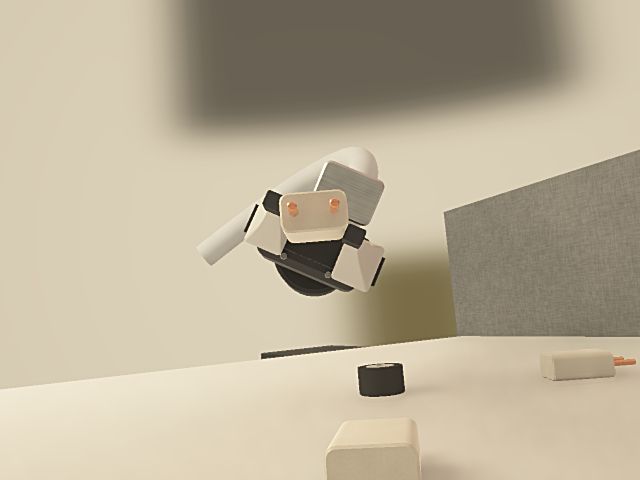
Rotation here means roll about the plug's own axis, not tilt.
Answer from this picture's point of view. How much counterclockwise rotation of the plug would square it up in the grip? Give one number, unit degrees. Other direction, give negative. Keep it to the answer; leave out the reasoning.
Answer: -28

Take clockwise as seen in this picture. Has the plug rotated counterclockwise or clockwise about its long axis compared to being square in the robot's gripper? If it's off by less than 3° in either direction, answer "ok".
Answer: counterclockwise
